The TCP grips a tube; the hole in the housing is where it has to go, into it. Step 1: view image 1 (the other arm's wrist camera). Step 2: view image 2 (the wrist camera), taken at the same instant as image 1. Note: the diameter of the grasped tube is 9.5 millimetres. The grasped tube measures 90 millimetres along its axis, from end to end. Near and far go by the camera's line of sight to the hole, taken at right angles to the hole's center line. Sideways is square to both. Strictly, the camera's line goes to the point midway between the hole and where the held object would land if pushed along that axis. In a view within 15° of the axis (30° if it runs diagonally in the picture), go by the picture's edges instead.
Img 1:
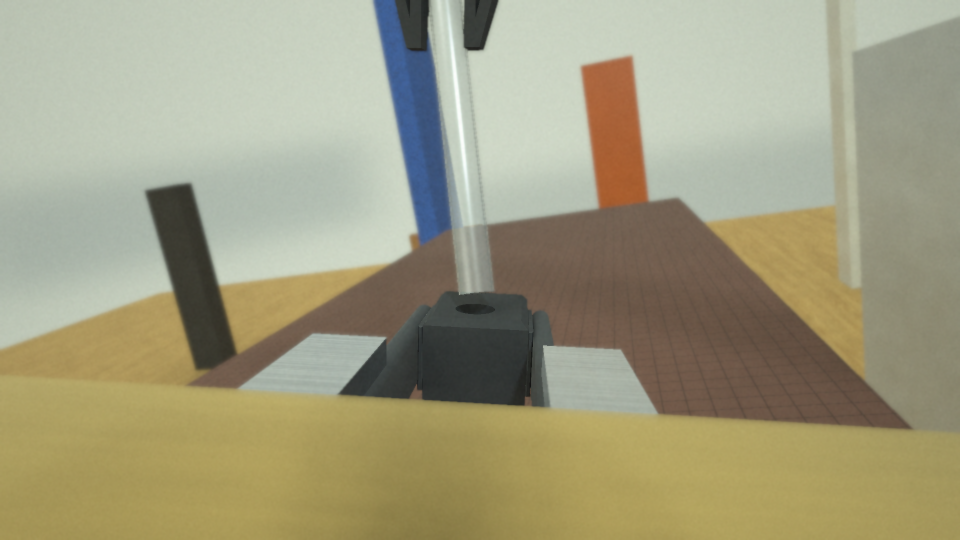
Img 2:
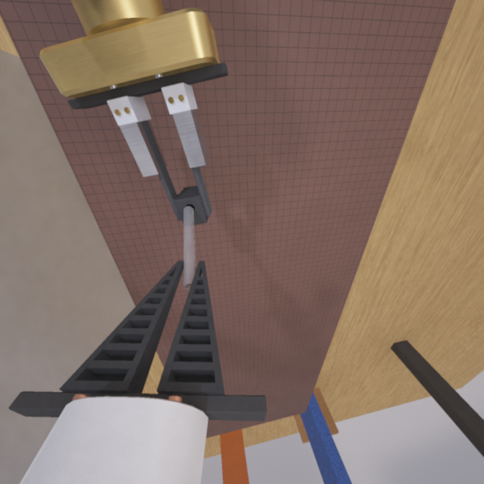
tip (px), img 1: (476, 293)
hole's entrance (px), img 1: (475, 308)
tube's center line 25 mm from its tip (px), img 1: (466, 201)
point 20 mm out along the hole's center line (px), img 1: (477, 234)
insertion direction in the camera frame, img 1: [-0.03, 0.98, 0.20]
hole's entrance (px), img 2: (190, 208)
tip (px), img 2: (188, 210)
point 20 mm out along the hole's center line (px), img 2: (185, 217)
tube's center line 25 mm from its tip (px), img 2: (189, 226)
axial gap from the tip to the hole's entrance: 4.4 mm
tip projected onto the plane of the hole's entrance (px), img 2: (189, 208)
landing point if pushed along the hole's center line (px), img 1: (476, 309)
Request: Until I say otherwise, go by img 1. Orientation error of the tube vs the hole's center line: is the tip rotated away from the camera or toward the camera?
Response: toward
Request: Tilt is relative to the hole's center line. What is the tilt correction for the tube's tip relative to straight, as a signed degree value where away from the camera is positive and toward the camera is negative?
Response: +17°
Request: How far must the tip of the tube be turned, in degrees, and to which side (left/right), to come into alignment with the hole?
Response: 8 degrees, left
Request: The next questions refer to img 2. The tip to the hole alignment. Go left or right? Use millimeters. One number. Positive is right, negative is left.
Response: 0.5
